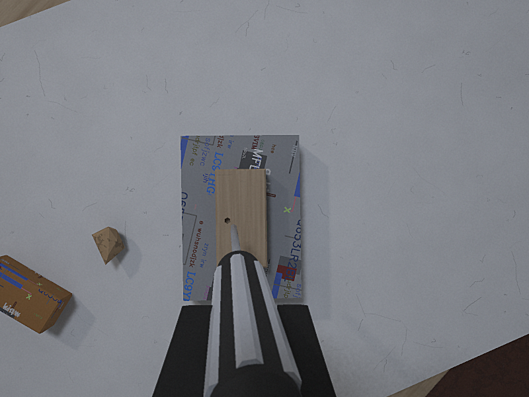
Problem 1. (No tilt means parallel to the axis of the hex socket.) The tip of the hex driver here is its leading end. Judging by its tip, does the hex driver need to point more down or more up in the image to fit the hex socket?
down
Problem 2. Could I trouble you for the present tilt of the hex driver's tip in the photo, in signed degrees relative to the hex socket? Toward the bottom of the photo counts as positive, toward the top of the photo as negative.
-6.2°
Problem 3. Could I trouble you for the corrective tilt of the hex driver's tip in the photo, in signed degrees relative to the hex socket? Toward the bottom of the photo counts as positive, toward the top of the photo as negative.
+6.2°
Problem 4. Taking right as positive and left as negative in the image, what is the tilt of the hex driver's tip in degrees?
-3.3°
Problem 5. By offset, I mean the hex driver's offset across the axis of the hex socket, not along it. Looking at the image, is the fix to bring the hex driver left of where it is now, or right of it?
The fix is to bring it left.
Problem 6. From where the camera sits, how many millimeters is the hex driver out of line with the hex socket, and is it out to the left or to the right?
4.5 mm, to the right
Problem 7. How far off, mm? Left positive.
-4.5 mm
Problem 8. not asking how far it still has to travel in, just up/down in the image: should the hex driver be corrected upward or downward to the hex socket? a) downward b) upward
b
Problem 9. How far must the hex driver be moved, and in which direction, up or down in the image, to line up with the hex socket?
1.4 mm up
